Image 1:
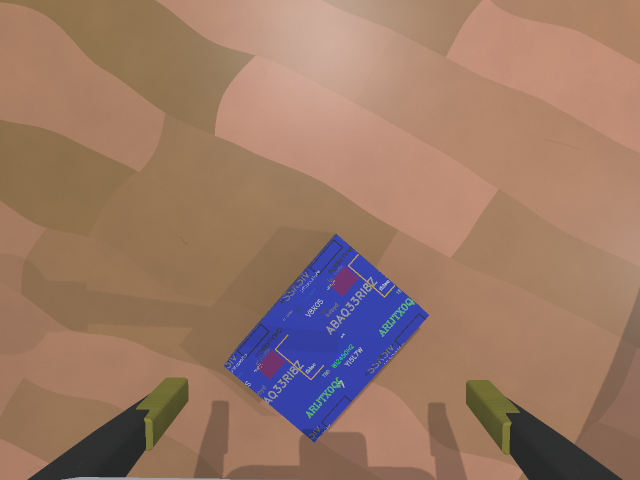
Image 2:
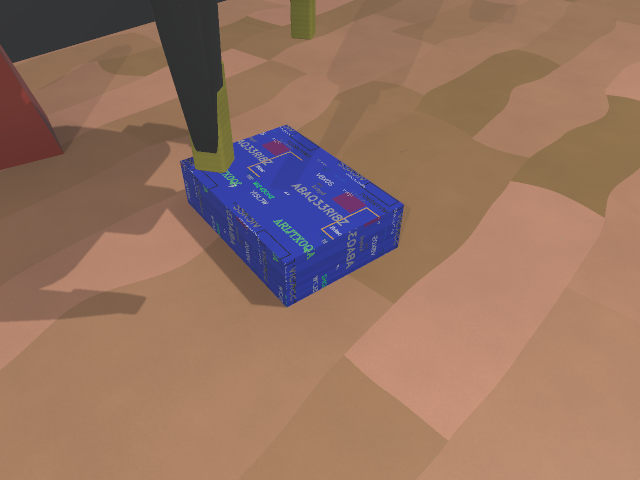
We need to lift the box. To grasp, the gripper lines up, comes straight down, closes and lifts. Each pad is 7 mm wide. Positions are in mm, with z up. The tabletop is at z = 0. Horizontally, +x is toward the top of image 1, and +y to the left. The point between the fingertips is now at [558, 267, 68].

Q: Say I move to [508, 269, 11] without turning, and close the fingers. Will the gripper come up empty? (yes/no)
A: yes

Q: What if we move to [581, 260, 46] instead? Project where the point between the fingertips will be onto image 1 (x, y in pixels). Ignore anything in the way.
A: [343, 316]

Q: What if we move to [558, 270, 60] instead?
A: [318, 382]

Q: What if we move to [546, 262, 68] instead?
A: [339, 420]

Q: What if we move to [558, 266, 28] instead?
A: [327, 354]

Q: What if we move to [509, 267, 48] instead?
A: [326, 477]

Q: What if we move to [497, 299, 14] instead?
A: [267, 456]

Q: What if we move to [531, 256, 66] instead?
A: [354, 453]

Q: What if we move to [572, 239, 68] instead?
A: [399, 355]
